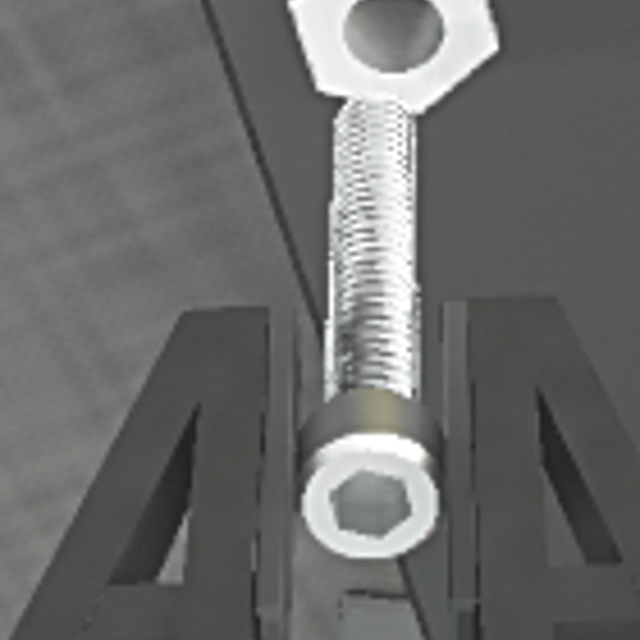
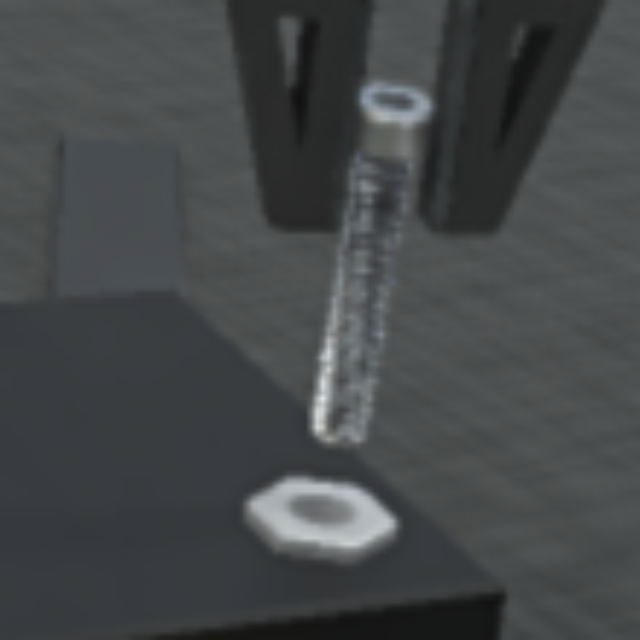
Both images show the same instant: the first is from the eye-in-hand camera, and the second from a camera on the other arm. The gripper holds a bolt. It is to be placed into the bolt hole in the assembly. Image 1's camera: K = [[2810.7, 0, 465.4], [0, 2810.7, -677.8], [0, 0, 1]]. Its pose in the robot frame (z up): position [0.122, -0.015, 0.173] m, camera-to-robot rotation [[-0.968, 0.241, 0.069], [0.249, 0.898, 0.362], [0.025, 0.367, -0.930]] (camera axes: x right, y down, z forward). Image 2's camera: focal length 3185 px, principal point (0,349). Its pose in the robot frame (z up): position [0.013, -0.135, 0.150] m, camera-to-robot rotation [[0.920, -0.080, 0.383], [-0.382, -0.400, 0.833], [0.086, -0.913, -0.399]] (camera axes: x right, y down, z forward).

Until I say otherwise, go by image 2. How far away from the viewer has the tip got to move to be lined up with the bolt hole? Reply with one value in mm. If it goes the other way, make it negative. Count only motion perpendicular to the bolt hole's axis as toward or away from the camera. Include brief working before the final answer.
Image 2: tip at (339,433), bolt hole at (322,509)
Image 1: tip at (375,124), bolt hole at (393,30)
Let g be the gap along the axis, d the offset away from image 2's camera, and s the offset to the right in image 2
s ≈ 0.5 mm
In image 2 it looks 6.9 mm out along the axis: 0.9 g + 0.43 d = 6.9
In image 1 it looks 5.5 mm out along the axis: 0.58 g + 0.78 d - 0.23 s = 5.5
Solving: g = 6.6 mm, d = 2.3 mm
Final answer: -2.3
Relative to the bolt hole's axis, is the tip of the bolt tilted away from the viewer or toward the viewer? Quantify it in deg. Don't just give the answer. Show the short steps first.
If it were straight, the bolt would be seen about 66° from end-on
It's seen about 63° from end-on
Its back end leans 66 - 63 = 3° toward the viewer, so its tip points away from the viewer
Final answer: 3 degrees away
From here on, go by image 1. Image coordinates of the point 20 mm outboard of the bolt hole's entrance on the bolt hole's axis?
(394,243)
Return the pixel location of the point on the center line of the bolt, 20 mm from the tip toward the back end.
(372,340)
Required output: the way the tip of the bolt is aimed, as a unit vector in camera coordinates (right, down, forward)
[-0.02, -0.32, 0.95]
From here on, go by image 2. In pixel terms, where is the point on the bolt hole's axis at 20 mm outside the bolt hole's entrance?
(351,305)
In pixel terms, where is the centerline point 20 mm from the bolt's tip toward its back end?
(371,232)
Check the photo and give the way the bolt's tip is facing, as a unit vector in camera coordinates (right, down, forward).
[-0.09, 0.89, 0.45]
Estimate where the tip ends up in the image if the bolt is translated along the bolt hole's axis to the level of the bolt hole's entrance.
(329,499)
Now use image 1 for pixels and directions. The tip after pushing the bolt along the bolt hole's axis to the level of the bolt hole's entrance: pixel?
(375,58)
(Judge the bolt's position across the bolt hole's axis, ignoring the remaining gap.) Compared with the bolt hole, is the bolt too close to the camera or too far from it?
Too far
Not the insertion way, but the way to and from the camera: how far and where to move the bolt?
2.1 mm closer to the camera
